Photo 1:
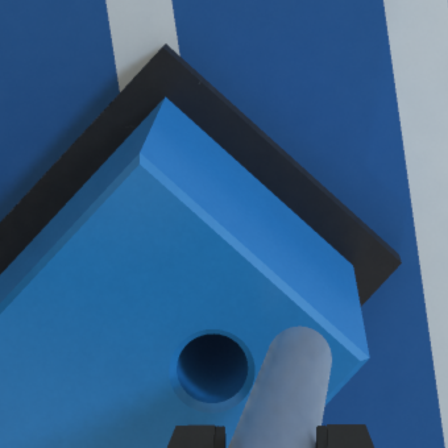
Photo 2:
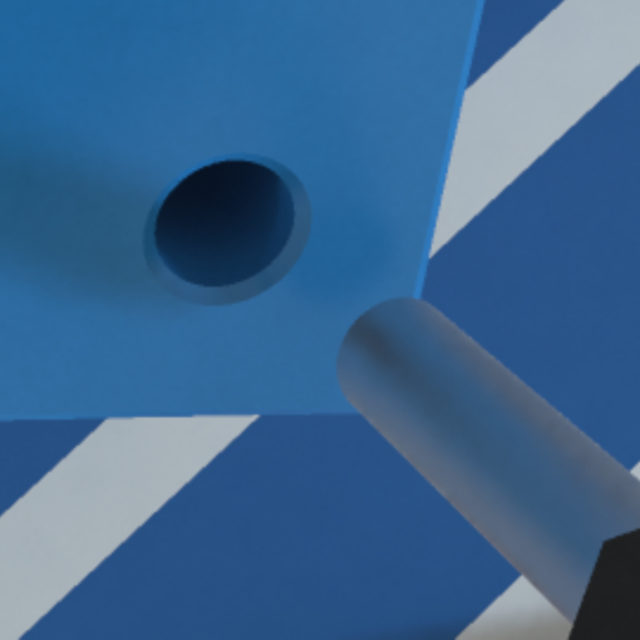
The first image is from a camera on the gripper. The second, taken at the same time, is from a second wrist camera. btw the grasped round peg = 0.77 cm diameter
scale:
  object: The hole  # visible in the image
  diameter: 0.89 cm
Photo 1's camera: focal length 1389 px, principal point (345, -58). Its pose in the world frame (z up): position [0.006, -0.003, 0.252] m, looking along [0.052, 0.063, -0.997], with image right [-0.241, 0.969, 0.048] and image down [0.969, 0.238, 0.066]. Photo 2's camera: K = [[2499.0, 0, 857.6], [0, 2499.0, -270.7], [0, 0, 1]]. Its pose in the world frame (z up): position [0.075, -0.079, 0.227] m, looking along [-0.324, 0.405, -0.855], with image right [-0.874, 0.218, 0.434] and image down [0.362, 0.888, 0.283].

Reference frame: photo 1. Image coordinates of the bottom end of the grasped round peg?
(299, 359)
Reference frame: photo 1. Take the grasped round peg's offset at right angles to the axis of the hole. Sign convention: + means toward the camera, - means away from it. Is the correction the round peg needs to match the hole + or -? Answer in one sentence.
The correction is -.
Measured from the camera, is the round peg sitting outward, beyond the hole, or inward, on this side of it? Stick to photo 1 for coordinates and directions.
Inward
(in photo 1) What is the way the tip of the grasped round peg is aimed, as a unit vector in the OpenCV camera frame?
[0.02, 0.10, 0.99]
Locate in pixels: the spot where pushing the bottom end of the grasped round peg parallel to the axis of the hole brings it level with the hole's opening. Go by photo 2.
(366, 304)
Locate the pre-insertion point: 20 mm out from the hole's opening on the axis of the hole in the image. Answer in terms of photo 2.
(305, 390)
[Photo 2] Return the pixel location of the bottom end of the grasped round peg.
(394, 356)
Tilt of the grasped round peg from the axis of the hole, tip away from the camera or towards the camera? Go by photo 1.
Away
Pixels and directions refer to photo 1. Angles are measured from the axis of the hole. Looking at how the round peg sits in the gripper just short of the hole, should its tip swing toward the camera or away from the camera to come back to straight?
Its tip should swing 9° toward the camera.
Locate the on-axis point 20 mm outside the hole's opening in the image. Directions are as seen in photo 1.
(203, 439)
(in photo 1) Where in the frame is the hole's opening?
(212, 371)
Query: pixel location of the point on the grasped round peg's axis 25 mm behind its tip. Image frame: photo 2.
(564, 511)
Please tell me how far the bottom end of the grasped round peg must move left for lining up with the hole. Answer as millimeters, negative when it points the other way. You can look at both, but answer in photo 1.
10.5
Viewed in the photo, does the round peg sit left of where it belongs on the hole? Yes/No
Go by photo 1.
No
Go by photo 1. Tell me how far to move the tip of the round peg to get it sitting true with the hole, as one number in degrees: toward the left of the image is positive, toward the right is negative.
5°
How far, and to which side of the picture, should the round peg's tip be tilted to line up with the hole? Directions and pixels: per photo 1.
5° to the left
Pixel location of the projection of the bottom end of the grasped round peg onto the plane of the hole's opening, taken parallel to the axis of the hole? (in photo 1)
(298, 339)
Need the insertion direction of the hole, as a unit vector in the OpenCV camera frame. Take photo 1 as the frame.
[-0.05, -0.07, 1.00]
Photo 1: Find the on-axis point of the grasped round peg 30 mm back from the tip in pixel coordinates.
(281, 421)
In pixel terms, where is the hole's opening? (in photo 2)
(228, 230)
